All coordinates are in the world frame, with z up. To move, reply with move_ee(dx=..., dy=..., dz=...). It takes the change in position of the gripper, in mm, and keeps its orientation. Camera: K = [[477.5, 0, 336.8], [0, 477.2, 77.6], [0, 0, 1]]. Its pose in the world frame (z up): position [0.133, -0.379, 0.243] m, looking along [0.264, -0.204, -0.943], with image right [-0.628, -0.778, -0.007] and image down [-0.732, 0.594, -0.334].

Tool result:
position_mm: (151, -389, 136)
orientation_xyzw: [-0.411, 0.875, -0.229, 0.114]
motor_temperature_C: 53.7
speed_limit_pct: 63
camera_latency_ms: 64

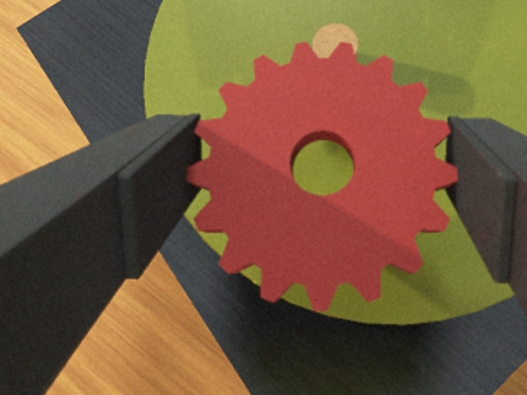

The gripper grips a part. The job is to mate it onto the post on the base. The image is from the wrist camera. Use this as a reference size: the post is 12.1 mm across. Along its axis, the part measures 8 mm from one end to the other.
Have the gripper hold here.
move_ee(dx=0, dy=0, dz=0)
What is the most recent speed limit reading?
63%
